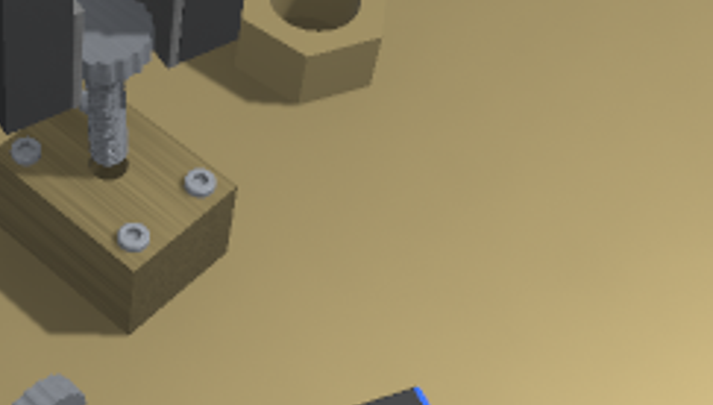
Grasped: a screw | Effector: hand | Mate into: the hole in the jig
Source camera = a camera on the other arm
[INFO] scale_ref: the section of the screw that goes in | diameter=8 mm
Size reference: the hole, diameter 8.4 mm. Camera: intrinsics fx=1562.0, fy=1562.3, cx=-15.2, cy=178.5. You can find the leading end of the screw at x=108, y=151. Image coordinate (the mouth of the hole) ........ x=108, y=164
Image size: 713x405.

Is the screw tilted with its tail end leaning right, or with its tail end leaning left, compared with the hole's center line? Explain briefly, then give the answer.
Leading end at x=108, y=151
30 mm back along its center line: x=103, y=52
If it were straight, that would be at x=114, y=53
The difference has a component of 10.3 px left
At about 5.25 px/mm, that's 10.3 / 5.25 = 2.0 mm
Its tail end leans asin(2.0 / 30) = 4° that way, so its leading end points right
So: left

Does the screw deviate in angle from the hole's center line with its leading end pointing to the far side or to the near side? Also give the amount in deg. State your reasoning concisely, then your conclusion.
If it were straight, the screw would be seen about 39° from end-on
It's seen about 39° from end-on
Its tail end leans 39 - 39 = 0°
So: 0°

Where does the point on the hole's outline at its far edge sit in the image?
x=109, y=148

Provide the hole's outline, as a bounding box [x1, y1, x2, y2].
[88, 148, 128, 180]

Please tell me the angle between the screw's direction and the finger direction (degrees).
4

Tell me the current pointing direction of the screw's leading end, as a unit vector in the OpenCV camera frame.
[0.09, 0.62, 0.78]

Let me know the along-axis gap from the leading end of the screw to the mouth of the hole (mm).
4.2

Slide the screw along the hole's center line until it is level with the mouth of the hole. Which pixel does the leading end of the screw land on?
x=108, y=164
